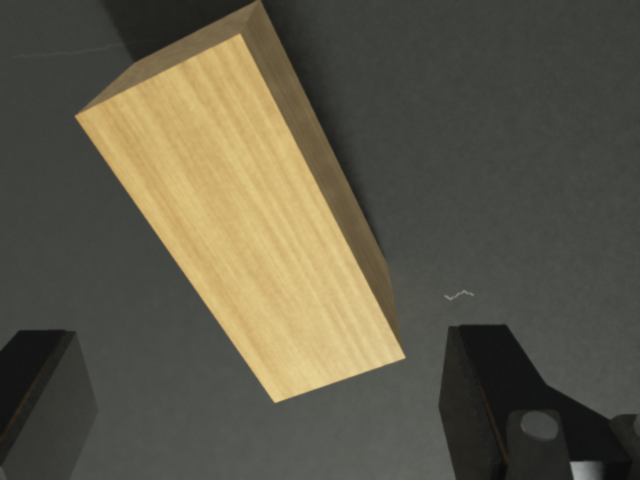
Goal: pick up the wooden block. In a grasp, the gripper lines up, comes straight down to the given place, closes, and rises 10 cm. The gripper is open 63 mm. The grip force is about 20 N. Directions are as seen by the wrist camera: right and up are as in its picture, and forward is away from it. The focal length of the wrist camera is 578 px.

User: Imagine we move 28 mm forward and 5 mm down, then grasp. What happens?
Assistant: It slips out as the fingers close.
